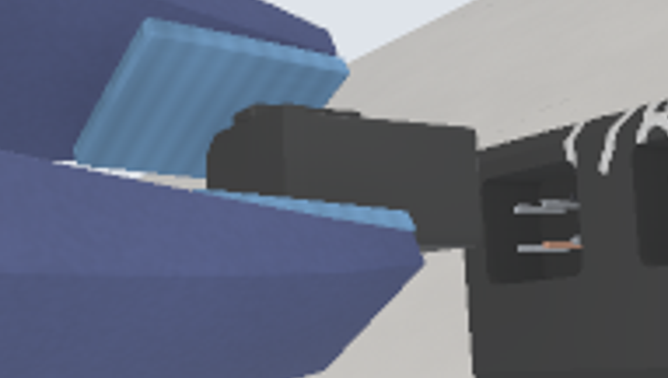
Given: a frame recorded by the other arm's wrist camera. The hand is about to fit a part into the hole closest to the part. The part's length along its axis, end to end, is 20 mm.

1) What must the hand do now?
Shift the part 2.8 mm toward the bottom of the picture and 1.4 mm nearer to the camera. Then slide it straight in.
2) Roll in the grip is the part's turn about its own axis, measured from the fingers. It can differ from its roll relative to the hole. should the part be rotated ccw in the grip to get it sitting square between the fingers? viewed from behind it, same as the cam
yes
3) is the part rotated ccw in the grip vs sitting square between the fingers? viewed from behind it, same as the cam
no
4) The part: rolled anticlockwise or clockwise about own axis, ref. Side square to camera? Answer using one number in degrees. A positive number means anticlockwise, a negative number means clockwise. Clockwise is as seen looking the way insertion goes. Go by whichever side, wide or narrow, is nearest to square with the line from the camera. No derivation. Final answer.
+8
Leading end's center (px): (435, 194)
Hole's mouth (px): (529, 225)
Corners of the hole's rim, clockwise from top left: (480, 180), (574, 157), (583, 275), (487, 286)
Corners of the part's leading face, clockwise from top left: (393, 149), (479, 125), (484, 245), (397, 257)
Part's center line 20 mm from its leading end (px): (245, 188)
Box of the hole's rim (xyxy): [480, 157, 583, 286]
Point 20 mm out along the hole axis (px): (360, 224)
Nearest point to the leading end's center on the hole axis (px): (443, 224)
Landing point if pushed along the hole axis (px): (520, 196)
